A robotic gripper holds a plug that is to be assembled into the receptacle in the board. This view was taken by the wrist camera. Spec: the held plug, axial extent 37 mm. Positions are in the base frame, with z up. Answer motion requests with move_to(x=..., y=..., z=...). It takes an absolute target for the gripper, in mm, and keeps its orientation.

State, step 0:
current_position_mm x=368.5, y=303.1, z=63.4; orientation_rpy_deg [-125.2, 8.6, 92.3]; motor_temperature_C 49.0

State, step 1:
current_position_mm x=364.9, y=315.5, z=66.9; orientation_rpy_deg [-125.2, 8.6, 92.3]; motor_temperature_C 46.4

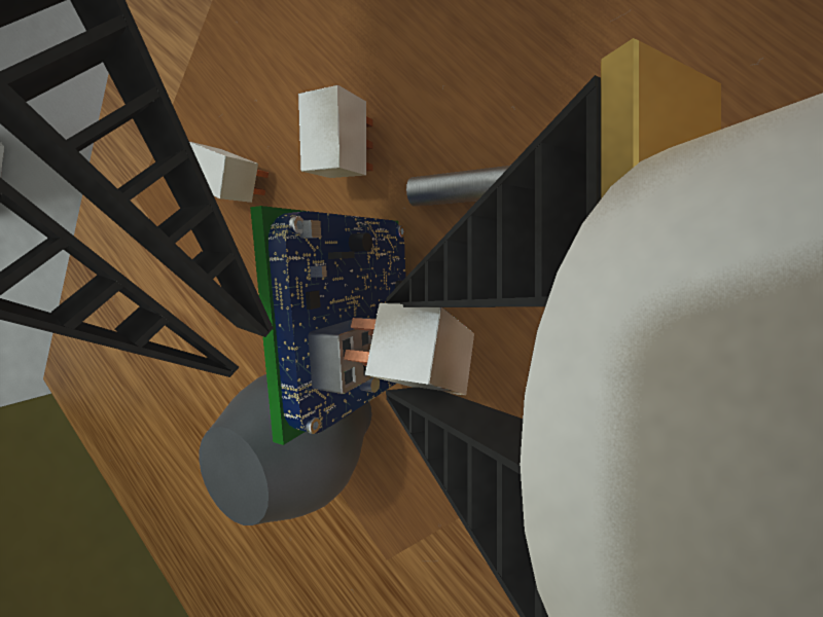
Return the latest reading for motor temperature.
46.4 C

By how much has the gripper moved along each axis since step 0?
x=-3.6, y=12.4, z=3.5
